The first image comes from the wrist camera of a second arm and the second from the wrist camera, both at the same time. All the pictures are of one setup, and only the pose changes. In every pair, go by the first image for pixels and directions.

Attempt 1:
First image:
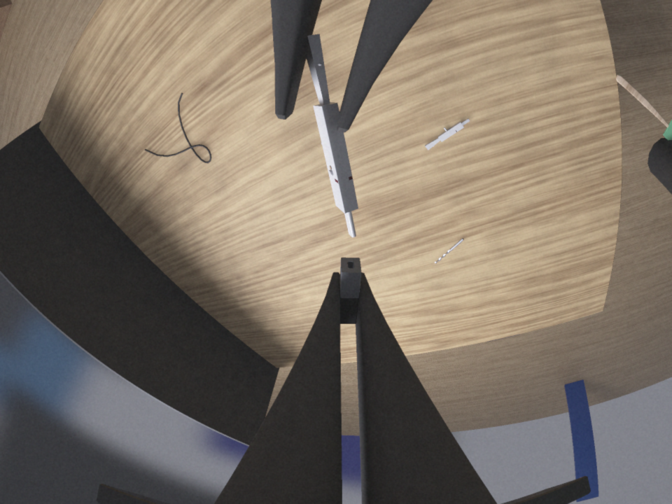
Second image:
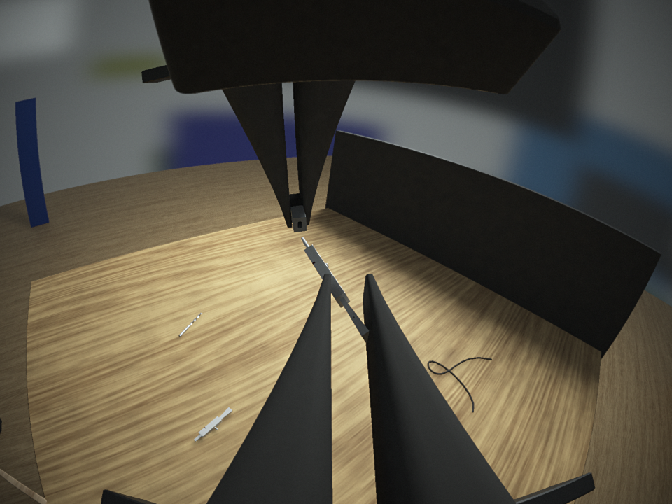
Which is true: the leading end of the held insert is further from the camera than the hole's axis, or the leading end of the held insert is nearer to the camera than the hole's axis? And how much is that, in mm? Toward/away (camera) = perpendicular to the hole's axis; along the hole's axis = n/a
Further, 1 mm
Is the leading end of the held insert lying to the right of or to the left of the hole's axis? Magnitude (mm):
0 mm
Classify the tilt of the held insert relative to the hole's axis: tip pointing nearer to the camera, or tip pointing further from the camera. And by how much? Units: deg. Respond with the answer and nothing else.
Further, 2 degrees
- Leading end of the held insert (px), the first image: (352, 234)

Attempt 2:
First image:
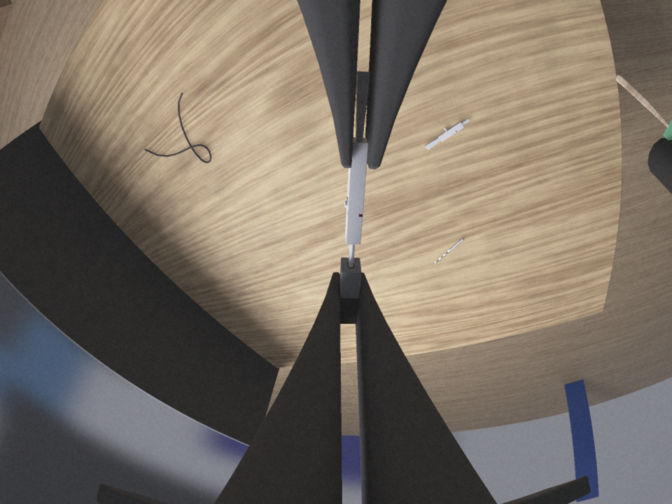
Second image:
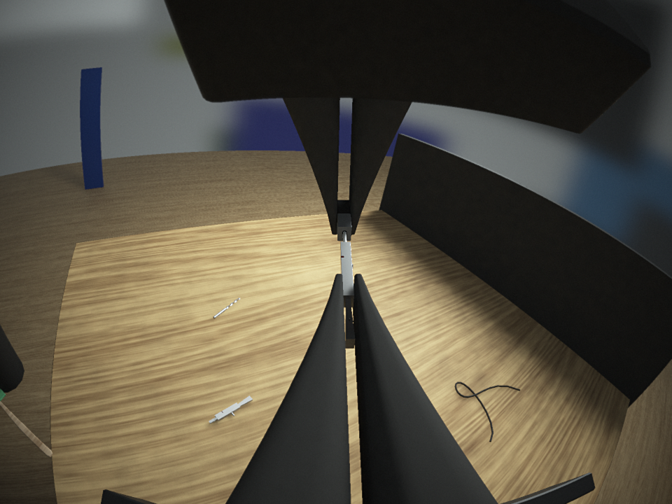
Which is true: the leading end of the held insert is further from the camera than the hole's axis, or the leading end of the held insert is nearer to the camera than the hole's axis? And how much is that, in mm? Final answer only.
0 mm
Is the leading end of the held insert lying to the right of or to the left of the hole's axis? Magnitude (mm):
0 mm
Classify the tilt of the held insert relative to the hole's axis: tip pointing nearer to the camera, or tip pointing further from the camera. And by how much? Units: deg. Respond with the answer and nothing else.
0 degrees
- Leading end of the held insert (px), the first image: (350, 264)

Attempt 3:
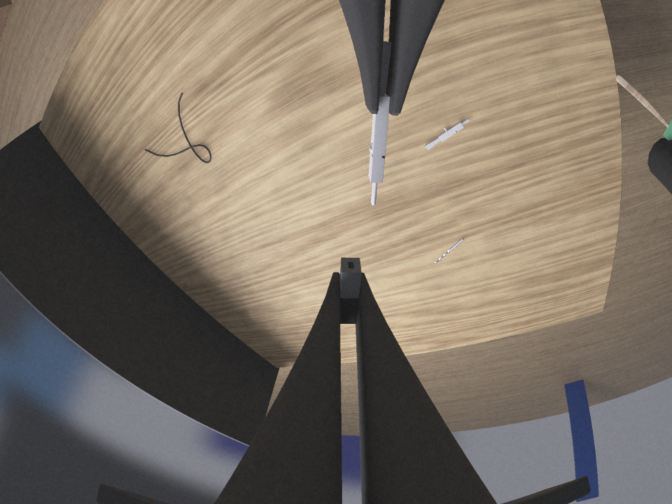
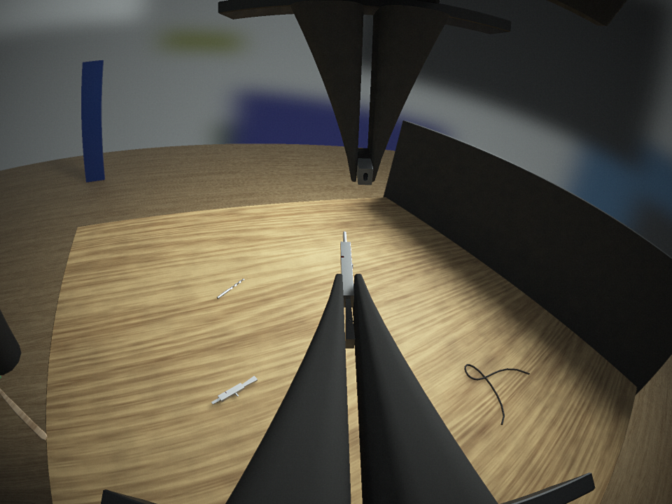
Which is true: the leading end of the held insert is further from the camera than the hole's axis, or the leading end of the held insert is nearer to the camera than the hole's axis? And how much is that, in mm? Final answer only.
Further, 26 mm
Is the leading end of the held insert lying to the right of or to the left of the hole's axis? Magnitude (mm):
Right, 6 mm
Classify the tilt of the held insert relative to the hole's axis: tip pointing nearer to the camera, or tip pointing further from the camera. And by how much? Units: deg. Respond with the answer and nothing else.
Further, 1 degree
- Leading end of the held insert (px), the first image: (373, 203)

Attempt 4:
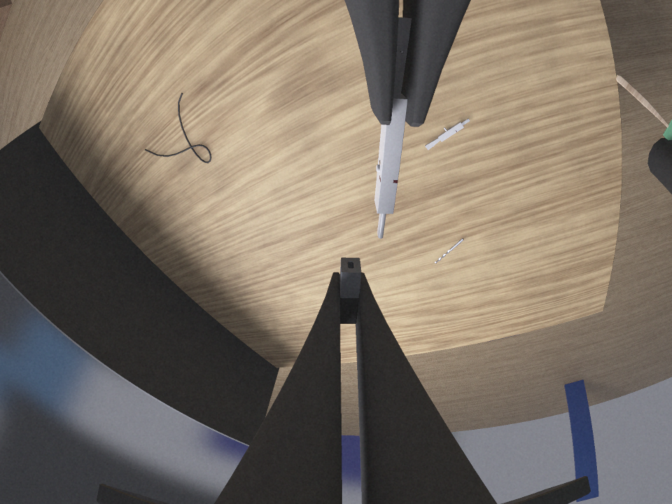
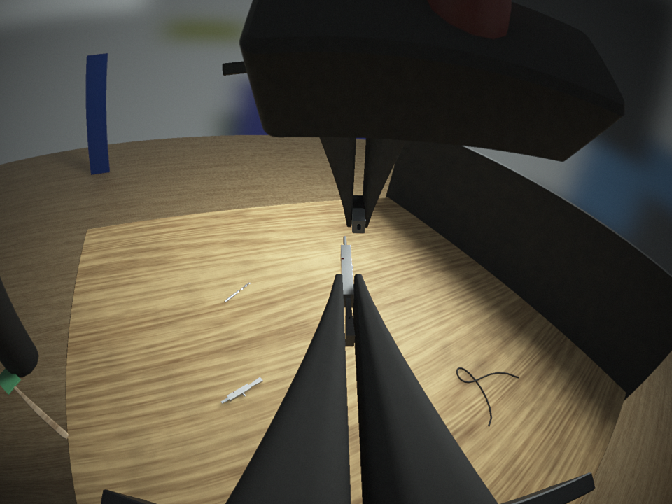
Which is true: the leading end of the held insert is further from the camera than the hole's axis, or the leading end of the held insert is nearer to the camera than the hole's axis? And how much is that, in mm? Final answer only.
Nearer, 3 mm
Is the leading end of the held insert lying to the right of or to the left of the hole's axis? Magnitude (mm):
Right, 8 mm
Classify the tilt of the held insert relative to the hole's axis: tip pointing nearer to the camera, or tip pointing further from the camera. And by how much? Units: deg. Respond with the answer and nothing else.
Further, 7 degrees
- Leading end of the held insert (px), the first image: (380, 235)

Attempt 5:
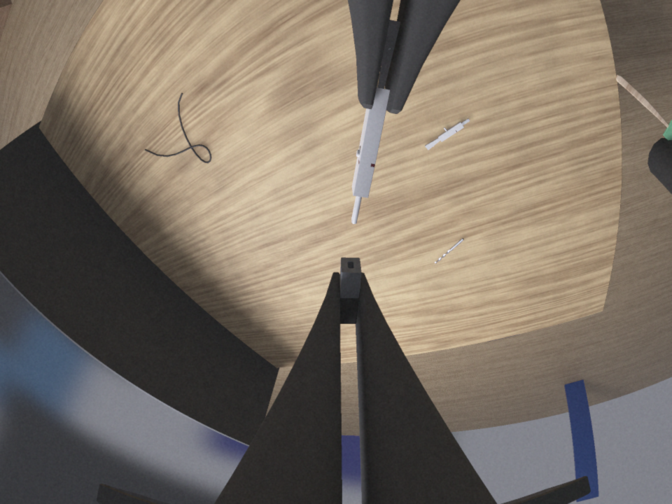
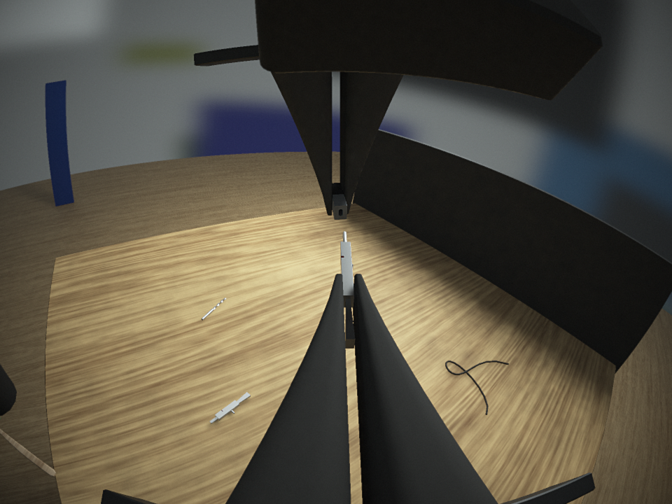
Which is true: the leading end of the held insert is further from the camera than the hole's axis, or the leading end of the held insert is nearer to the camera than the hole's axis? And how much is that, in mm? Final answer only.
Further, 2 mm
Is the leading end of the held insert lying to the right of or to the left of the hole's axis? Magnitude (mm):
0 mm
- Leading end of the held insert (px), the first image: (354, 221)
